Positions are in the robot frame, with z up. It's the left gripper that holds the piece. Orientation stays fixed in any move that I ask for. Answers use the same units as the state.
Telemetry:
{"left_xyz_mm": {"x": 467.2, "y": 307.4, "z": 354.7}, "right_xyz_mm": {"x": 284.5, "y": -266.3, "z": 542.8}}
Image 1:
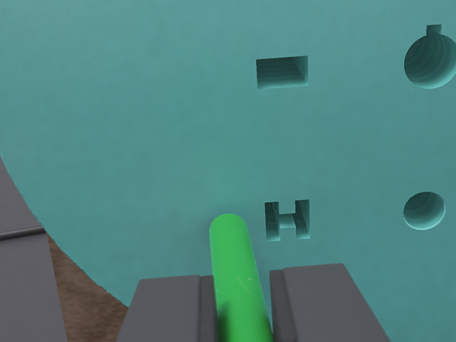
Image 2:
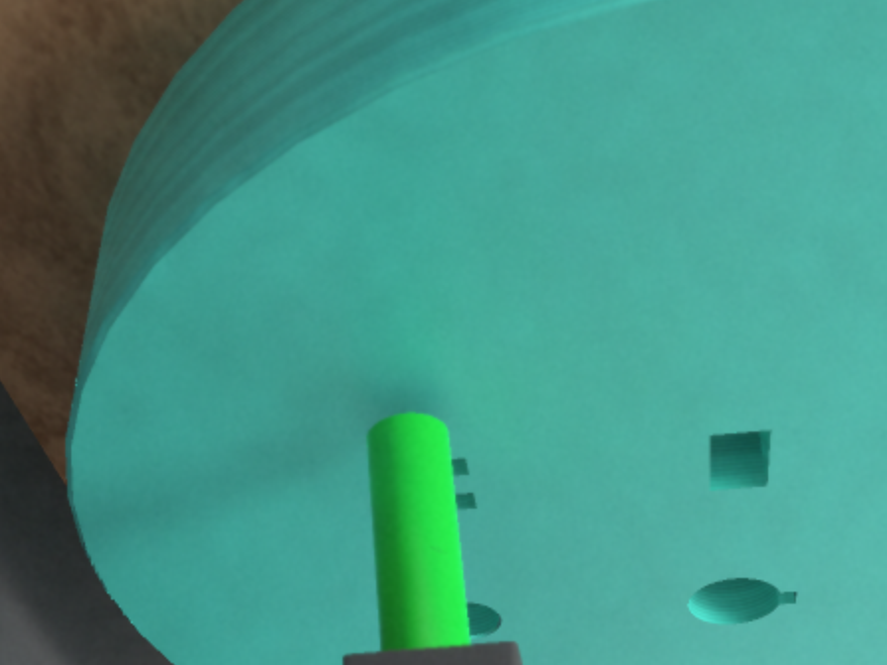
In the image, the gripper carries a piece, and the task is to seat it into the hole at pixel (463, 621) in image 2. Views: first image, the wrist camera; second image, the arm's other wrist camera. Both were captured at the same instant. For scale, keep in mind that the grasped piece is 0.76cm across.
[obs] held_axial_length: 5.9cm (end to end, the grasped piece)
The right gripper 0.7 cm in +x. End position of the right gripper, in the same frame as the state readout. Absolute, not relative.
{"x": 291.5, "y": -266.3, "z": 542.8}
